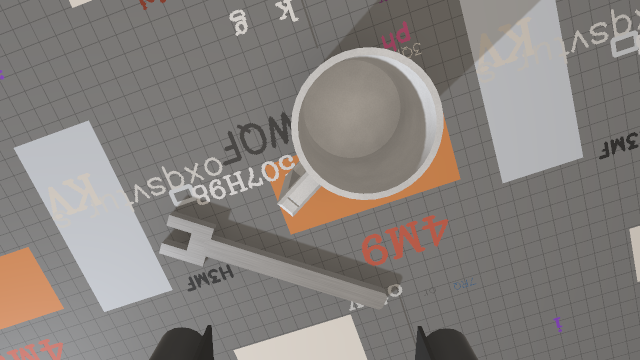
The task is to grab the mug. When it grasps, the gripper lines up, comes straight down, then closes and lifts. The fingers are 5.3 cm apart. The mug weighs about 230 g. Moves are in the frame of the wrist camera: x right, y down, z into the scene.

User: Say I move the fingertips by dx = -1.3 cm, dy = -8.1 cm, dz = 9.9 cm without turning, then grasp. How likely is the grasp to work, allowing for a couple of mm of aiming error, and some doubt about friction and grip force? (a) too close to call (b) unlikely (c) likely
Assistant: a

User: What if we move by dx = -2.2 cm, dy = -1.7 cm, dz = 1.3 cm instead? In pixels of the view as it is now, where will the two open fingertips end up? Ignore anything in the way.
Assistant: (150, 279) and (329, 279)

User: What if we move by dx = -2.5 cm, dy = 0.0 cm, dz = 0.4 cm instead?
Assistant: (128, 348) and (321, 349)

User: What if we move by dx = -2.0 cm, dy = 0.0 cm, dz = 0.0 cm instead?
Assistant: (136, 355) and (338, 356)
